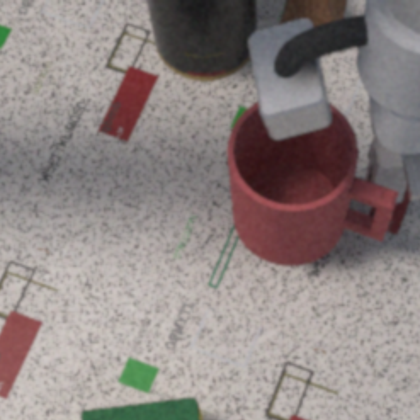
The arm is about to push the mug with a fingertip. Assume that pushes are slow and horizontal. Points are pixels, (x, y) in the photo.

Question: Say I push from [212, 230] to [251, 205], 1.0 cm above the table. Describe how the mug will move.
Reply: It slides, and turns clockwise by about 15° (seen from above).
